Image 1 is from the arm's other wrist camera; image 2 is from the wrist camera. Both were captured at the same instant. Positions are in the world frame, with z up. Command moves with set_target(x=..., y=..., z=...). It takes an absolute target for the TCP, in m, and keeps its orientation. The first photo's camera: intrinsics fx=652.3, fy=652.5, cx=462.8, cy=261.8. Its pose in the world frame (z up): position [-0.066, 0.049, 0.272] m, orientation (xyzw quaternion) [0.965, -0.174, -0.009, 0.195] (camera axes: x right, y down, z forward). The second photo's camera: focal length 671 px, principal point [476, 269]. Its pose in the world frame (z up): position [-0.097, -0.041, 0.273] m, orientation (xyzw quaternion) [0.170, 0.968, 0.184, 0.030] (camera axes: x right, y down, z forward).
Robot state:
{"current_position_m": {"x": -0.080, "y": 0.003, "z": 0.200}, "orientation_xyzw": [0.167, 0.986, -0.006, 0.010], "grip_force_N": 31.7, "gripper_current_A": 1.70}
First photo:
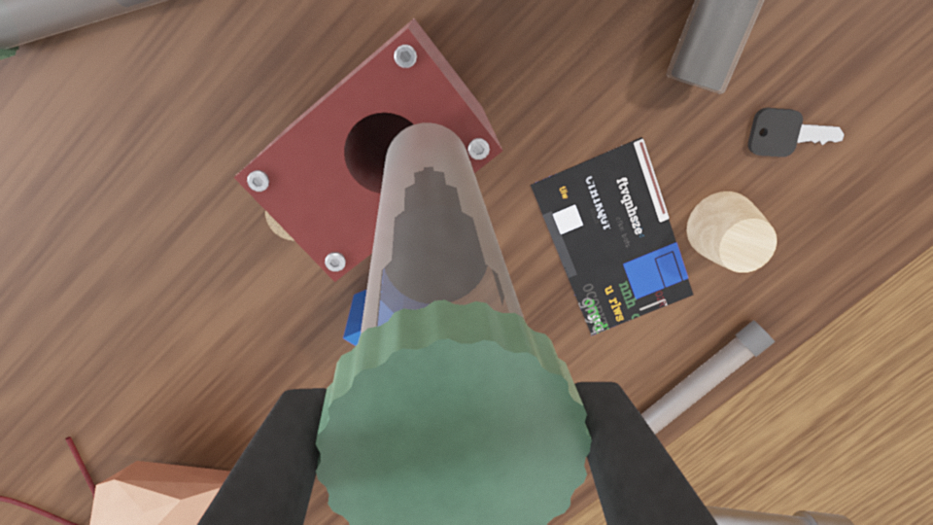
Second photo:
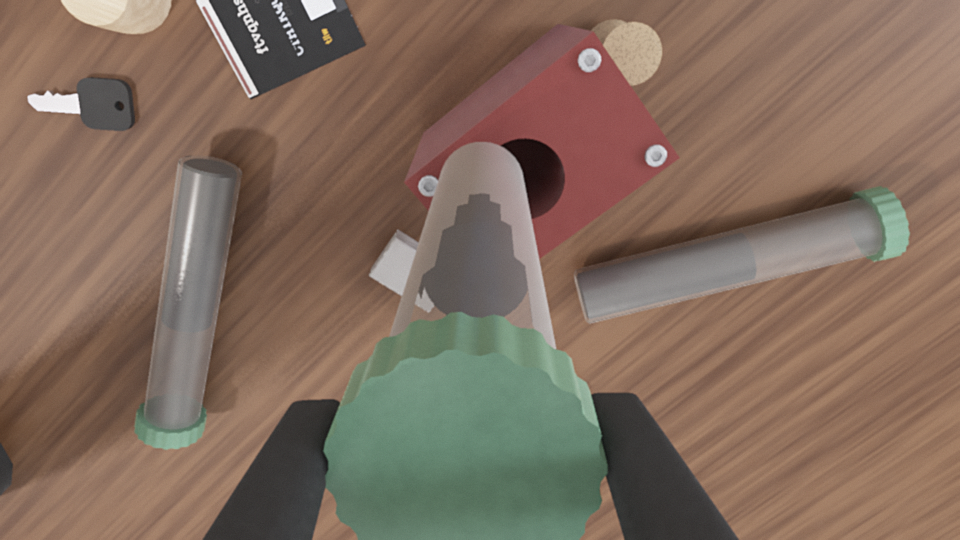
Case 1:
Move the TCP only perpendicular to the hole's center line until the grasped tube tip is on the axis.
set_target(x=-0.092, y=0.008, z=0.200)
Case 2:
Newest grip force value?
31.7 N
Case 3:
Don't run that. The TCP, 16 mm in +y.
set_target(x=-0.080, y=0.019, z=0.200)
